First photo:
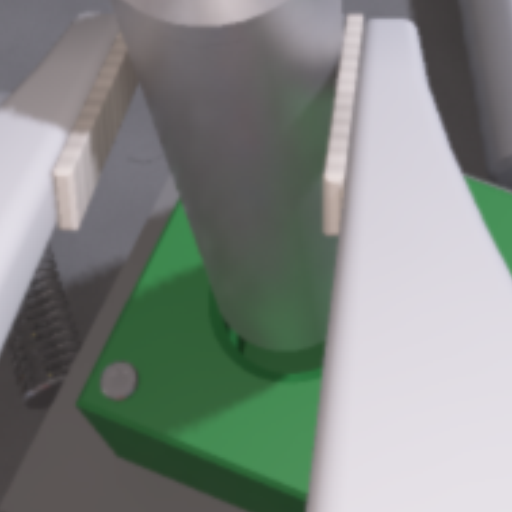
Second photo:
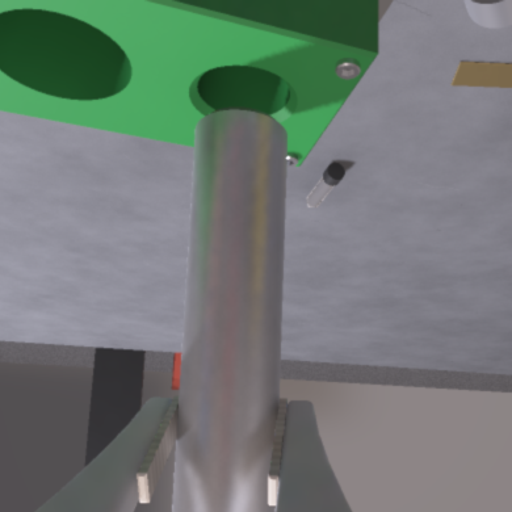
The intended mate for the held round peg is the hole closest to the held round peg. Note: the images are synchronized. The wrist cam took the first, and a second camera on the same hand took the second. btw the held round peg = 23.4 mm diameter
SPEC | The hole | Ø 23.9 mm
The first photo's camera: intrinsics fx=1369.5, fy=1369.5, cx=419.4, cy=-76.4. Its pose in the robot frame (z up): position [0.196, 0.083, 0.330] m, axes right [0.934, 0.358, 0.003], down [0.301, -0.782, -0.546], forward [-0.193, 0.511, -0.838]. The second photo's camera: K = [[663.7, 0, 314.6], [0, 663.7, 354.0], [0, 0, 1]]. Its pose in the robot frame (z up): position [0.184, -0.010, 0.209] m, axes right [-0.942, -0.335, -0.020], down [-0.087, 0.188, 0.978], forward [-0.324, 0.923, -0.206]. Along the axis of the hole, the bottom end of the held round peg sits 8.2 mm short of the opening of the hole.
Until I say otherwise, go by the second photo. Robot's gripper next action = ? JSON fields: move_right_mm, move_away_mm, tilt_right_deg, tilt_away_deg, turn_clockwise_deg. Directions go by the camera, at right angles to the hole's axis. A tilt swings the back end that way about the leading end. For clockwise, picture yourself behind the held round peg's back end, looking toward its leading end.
{"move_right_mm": 0.0, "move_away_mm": 0.2, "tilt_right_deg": 0, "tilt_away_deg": -1, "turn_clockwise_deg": 0}
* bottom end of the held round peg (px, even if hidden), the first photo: (289,280)
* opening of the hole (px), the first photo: (293,296)
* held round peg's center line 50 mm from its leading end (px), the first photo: (261,146)
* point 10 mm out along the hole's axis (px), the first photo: (288,275)
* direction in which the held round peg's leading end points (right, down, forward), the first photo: [-0.01, 0.56, 0.83]
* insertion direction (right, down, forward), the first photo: [0.00, 0.55, 0.84]
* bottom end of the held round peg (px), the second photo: (242,127)
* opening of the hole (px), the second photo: (243,99)
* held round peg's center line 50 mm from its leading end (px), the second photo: (233,318)
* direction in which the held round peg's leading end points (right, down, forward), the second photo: [0.02, -0.98, 0.19]
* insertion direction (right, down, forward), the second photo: [0.02, -0.98, 0.21]
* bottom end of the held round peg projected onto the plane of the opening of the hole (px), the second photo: (243,98)
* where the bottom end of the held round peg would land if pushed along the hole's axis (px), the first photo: (293,297)
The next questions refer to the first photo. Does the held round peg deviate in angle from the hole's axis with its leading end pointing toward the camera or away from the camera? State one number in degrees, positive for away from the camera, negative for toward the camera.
-1
